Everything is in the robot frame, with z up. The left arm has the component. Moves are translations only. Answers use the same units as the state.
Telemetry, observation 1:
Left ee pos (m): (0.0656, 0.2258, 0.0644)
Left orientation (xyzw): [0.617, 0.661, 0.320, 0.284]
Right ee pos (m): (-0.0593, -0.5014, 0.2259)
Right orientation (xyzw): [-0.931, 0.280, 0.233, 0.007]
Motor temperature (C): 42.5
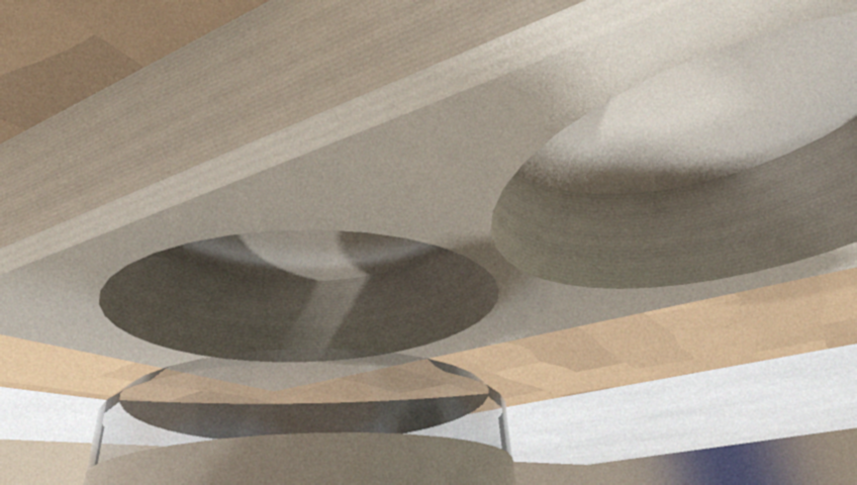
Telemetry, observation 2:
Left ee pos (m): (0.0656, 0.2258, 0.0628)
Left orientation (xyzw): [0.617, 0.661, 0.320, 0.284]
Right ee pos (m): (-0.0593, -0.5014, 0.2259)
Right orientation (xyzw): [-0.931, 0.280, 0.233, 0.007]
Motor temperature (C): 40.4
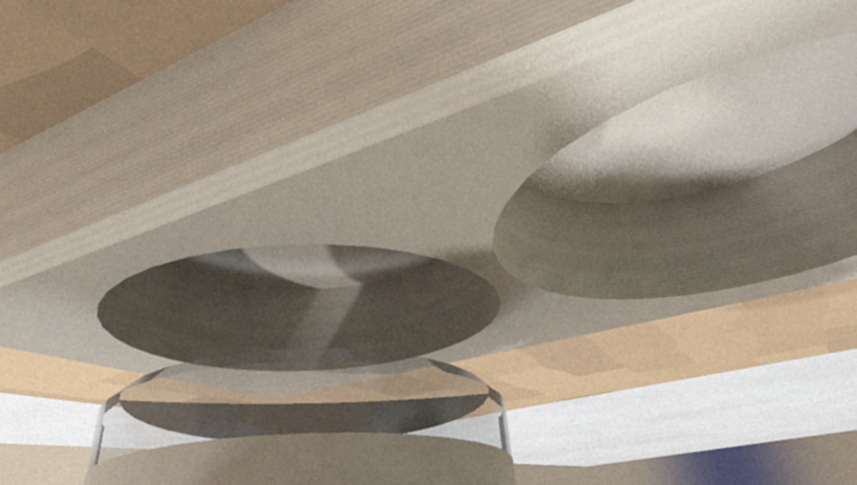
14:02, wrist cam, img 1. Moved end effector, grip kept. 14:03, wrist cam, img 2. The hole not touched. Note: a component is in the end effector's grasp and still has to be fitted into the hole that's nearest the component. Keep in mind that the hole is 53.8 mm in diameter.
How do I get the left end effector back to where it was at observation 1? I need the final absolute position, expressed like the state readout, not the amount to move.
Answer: (0.0656, 0.2258, 0.0644)
